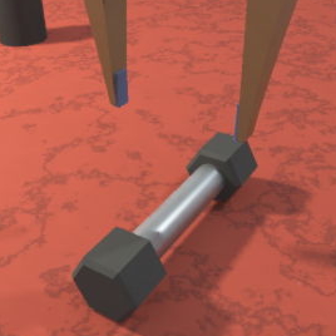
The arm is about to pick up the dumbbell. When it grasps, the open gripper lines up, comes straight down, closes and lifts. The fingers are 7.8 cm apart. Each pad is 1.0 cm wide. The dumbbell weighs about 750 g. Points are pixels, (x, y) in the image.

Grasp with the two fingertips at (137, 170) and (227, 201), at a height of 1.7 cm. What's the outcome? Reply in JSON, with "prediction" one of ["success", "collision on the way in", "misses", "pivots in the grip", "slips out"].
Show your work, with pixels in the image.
Way in: clear.
The fingers overlap it by 1.5 cm from their tips.
Width at the pads: 2.5 cm
Once gripped, the pads press on it about 10° from head-on.
Weight: about 750 g
Center of mass: (177, 212), 3.4 cm horizontally from the middle of where it's gripped
That's more twist than the pads can resist.
Answer: {"prediction": "pivots in the grip"}
